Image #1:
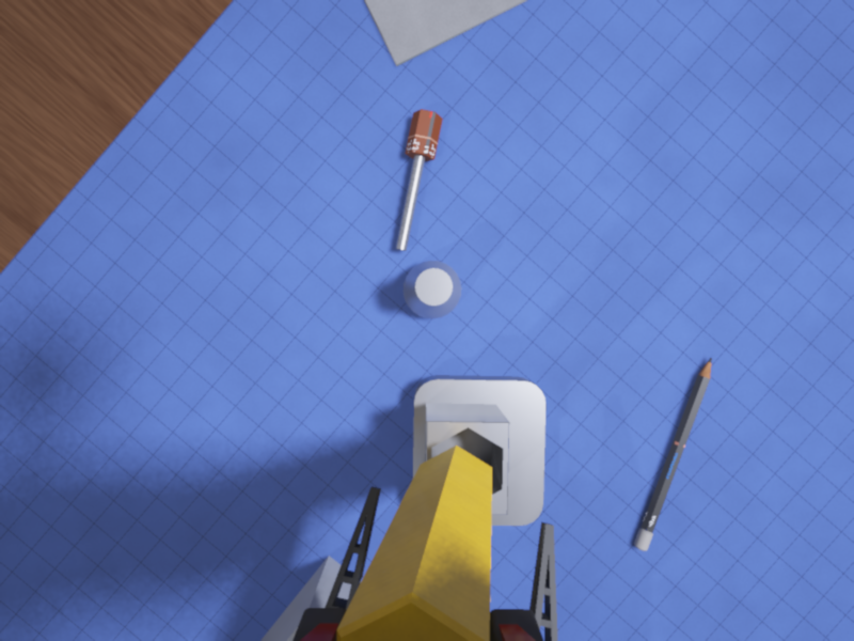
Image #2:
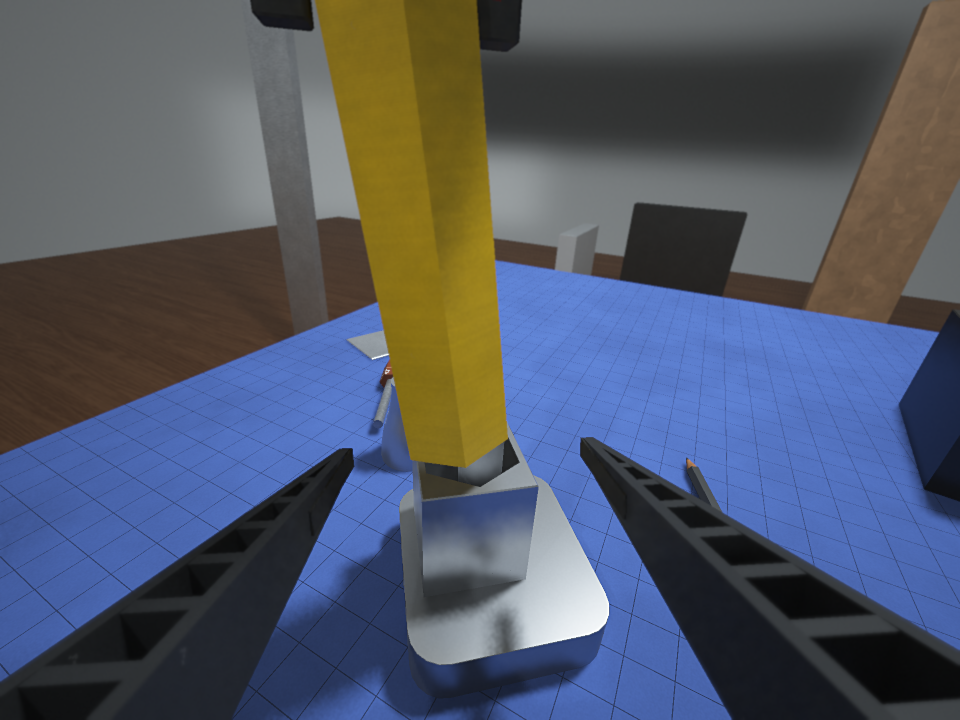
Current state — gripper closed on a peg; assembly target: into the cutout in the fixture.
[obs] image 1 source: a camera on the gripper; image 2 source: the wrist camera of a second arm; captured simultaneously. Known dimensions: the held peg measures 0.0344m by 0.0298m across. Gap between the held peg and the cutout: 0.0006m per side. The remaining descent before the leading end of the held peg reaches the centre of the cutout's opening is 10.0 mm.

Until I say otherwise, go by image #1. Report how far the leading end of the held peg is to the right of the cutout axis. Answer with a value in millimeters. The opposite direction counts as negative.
-6.4
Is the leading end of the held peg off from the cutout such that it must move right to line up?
yes
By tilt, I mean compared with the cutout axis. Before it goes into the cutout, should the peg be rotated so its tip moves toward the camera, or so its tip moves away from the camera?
It should be rotated so its tip moves toward the camera.
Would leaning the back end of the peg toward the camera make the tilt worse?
Yes
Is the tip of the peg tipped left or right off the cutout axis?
right
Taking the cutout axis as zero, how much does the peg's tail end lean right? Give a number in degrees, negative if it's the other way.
-7
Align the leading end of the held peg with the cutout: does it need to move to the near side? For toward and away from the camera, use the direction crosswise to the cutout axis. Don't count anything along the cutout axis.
yes
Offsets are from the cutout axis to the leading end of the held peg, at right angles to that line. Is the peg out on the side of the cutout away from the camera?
Yes
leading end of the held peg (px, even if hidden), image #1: (455, 485)
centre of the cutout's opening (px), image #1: (467, 468)
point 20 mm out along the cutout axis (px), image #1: (471, 483)
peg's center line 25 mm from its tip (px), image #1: (451, 506)
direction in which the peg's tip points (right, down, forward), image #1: [0.12, -0.01, 0.99]
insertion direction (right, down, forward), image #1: [-0.01, -0.03, 1.00]
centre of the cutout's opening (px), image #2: (468, 450)
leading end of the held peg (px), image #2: (455, 435)
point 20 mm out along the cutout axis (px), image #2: (470, 400)
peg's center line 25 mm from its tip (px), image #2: (445, 366)
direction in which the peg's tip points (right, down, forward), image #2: [0.09, 0.89, 0.45]
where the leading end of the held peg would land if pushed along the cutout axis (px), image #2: (455, 460)
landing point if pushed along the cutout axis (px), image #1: (454, 478)
